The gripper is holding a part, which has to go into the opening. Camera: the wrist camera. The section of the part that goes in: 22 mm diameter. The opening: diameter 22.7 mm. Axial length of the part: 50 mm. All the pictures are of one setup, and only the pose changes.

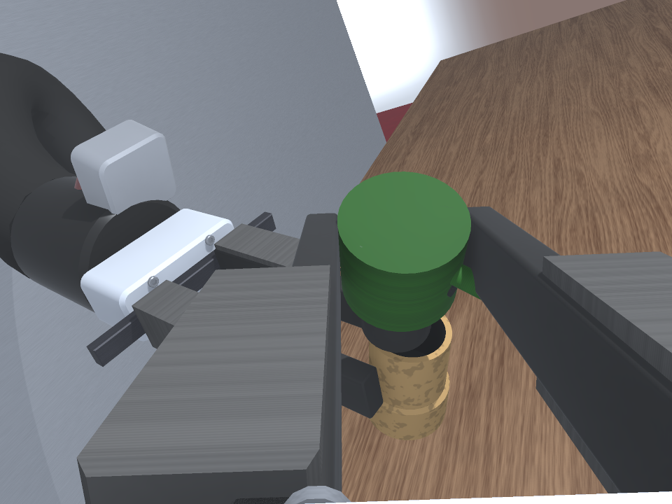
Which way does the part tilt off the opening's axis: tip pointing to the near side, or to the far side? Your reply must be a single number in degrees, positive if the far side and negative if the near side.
+12.7
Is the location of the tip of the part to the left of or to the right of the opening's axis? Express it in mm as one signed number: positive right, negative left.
-5

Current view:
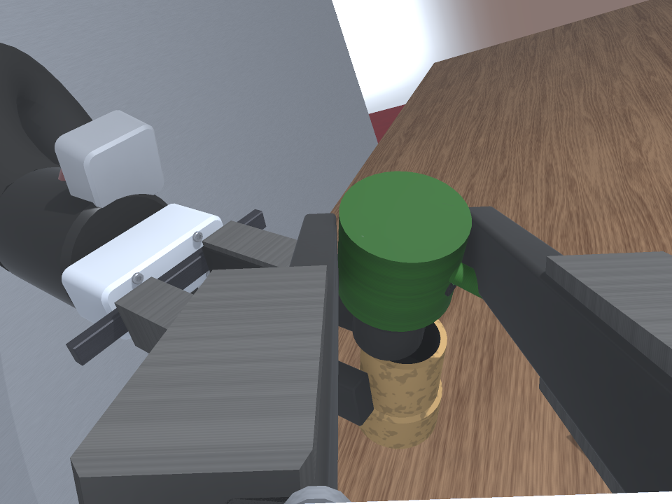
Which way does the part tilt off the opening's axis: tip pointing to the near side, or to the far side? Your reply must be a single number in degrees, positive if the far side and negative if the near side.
+6.8
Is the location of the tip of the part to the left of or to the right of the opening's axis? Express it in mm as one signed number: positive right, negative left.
-5

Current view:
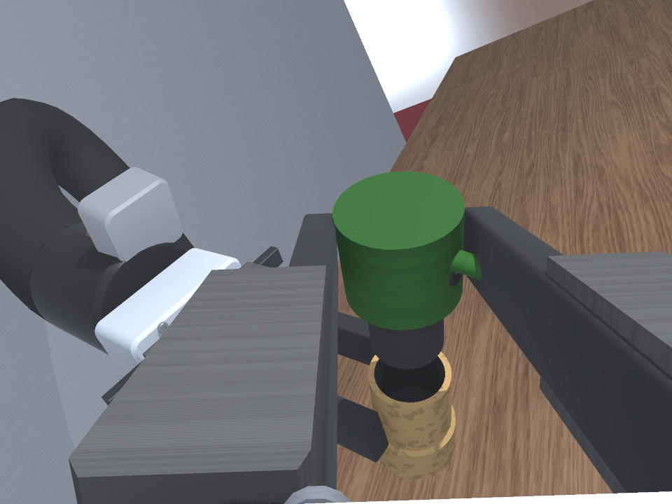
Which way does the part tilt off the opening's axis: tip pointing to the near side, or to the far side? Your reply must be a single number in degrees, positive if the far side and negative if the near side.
0.0
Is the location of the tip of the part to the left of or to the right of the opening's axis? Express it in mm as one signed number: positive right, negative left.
0

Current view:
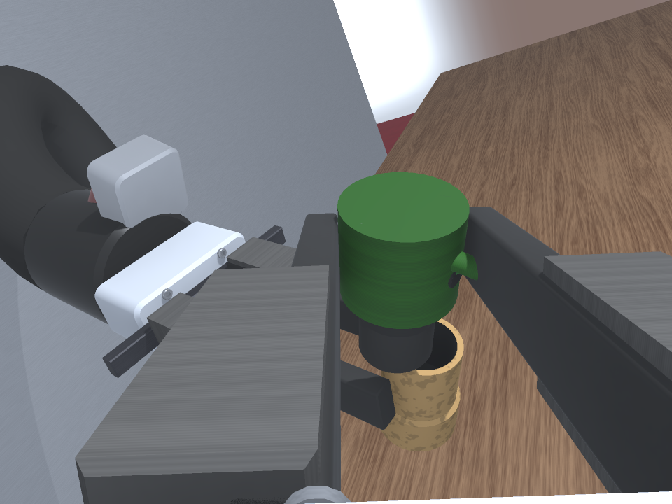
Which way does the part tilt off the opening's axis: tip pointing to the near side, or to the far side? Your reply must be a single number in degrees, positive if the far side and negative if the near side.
-2.2
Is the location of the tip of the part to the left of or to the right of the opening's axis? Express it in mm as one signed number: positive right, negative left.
-8

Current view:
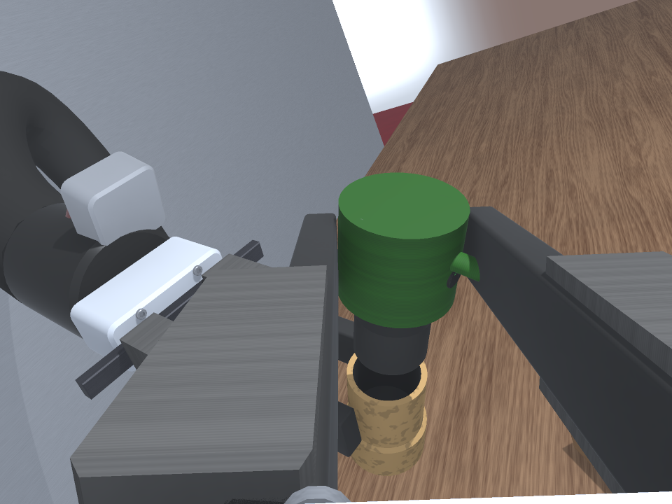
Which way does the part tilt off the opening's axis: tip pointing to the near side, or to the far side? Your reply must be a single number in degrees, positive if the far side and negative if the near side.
-5.4
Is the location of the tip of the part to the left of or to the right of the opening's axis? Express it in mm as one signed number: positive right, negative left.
+1

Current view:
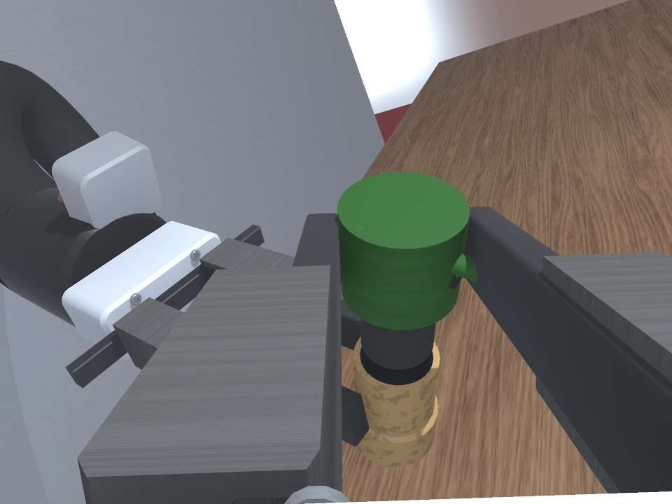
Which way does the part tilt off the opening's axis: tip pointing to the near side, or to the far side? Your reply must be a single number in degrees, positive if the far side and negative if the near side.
0.0
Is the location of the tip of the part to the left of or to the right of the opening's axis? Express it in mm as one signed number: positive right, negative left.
0

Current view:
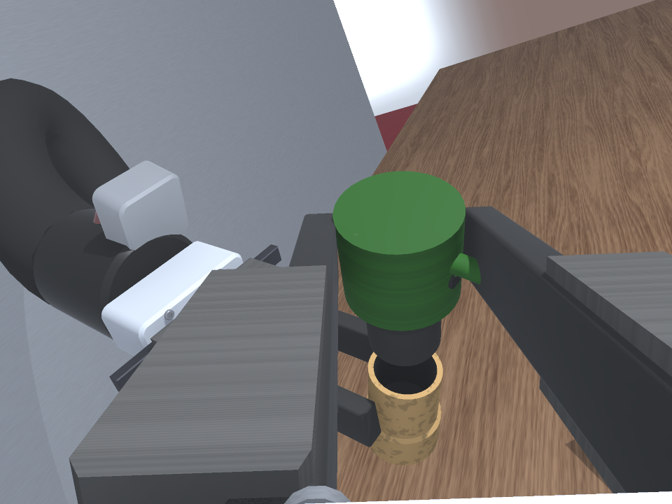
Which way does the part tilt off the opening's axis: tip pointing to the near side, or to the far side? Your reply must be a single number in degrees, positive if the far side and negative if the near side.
+3.1
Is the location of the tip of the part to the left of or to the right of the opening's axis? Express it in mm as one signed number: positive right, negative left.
-1

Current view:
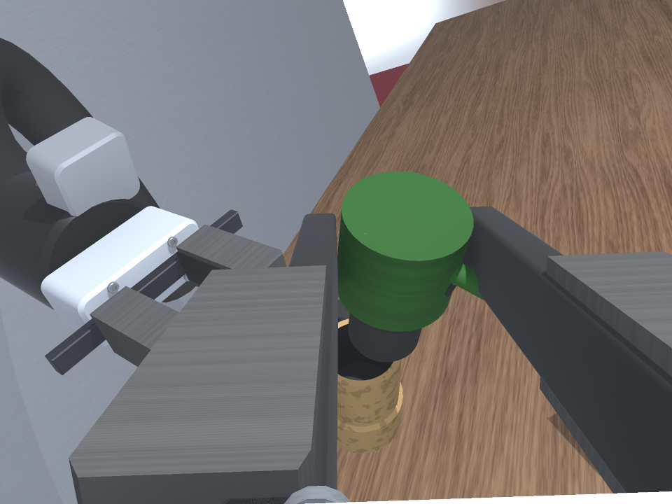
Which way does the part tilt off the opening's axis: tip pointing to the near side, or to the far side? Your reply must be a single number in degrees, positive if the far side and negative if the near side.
+1.8
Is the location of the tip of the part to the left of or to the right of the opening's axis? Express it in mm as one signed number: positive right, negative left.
+7
